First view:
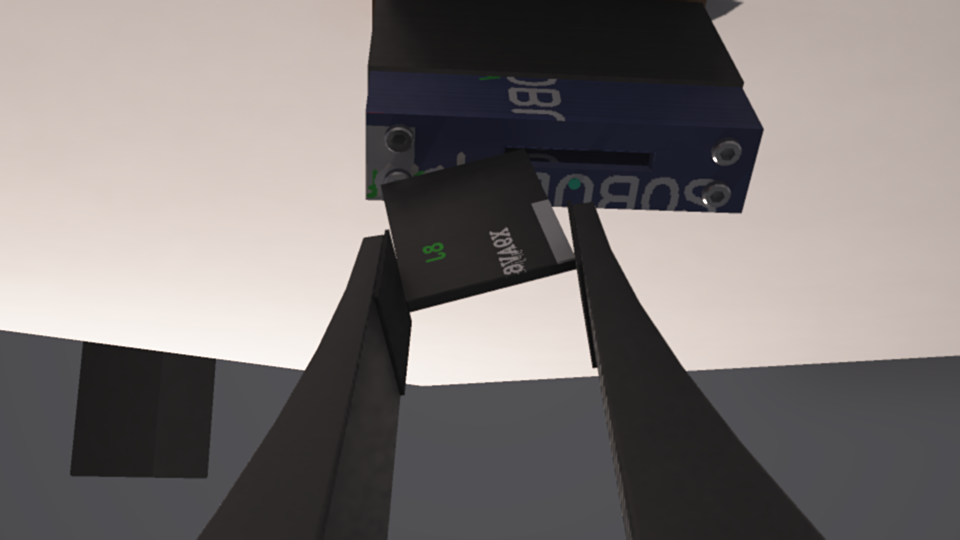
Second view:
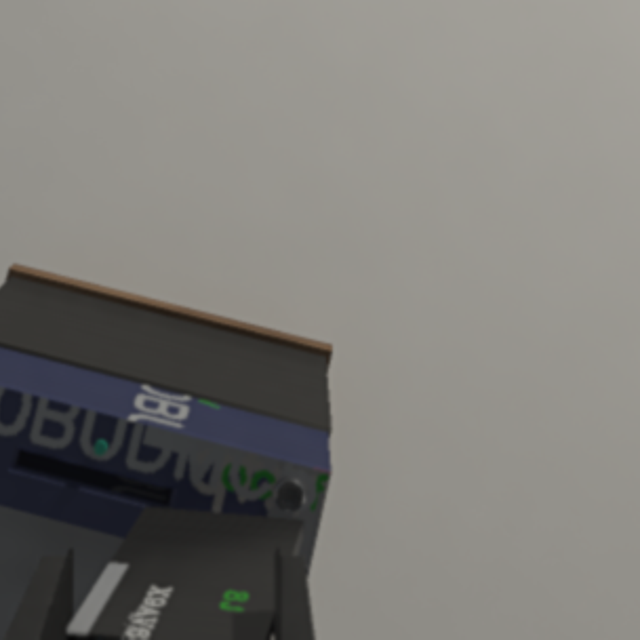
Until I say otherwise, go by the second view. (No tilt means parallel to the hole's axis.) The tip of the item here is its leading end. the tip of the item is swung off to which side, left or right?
right
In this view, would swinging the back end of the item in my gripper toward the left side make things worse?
Yes
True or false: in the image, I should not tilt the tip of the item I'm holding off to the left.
False
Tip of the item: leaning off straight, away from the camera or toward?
Toward
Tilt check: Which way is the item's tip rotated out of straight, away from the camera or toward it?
The tip is rotated 3° toward the camera.
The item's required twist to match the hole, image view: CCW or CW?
CW
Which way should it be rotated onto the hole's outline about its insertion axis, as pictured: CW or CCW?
CW
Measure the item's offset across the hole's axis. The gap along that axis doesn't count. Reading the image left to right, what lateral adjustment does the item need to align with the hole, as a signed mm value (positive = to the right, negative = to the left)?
-20.6 mm
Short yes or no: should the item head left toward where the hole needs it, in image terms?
Yes
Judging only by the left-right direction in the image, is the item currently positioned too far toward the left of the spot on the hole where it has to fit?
No
